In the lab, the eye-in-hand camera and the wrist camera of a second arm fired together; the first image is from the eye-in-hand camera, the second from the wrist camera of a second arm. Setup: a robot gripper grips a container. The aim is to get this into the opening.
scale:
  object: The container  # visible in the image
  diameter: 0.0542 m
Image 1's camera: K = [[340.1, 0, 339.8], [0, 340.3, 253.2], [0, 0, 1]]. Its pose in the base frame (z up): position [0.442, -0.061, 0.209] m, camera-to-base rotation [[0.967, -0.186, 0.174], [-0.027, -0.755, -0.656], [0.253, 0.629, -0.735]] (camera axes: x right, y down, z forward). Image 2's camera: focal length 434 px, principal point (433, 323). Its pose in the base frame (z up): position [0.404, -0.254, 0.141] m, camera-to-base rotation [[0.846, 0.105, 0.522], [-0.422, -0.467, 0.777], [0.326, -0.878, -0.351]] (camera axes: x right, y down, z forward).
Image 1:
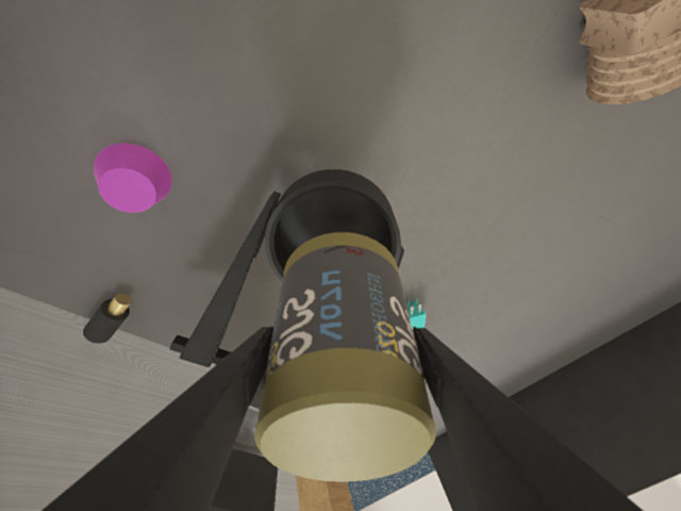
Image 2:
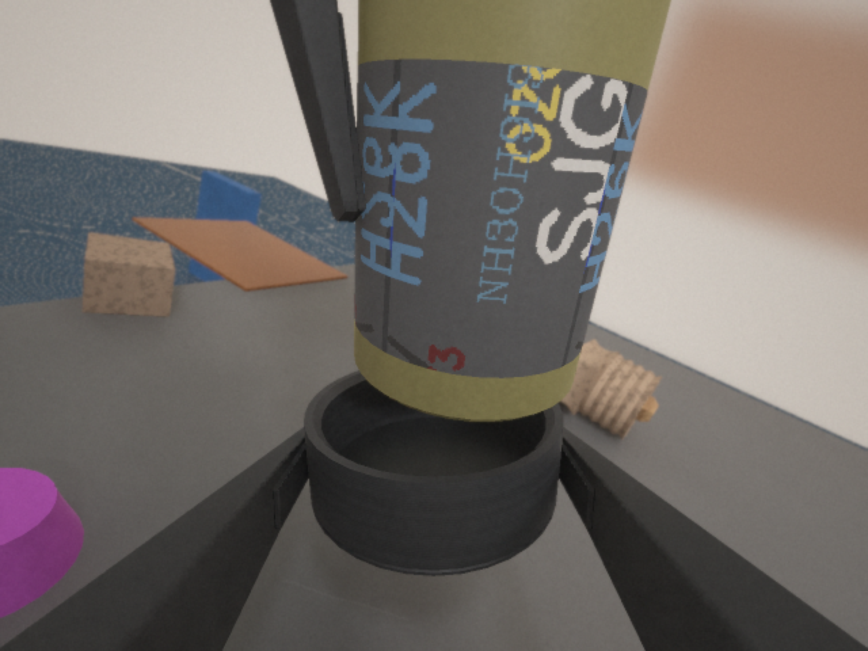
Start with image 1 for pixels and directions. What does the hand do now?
Swing the container's rear end 9° to the near side, pivoting on its leading end. Shift the container 4.6 mm left and 7.9 mm to the near side. Then guide it straight in.
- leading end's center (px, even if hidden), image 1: (341, 277)
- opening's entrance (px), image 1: (332, 248)
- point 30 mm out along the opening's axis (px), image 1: (330, 279)
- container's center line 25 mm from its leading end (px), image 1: (342, 316)
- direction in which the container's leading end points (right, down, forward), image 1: [-0.02, -0.60, 0.80]
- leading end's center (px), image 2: (462, 360)
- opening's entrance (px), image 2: (433, 403)
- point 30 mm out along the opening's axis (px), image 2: (433, 297)
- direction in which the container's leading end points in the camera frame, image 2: [-0.09, 0.91, 0.41]
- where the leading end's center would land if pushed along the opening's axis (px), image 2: (461, 413)
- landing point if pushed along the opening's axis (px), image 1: (341, 262)
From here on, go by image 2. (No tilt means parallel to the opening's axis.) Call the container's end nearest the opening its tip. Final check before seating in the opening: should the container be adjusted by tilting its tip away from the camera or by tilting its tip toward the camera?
It should be adjusted by tilting its tip 8° toward the camera.
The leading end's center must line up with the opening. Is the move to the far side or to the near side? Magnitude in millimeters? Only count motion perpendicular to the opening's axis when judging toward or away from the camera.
far side, 5.3 mm
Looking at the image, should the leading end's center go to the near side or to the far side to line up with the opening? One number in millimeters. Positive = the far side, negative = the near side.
+5.3
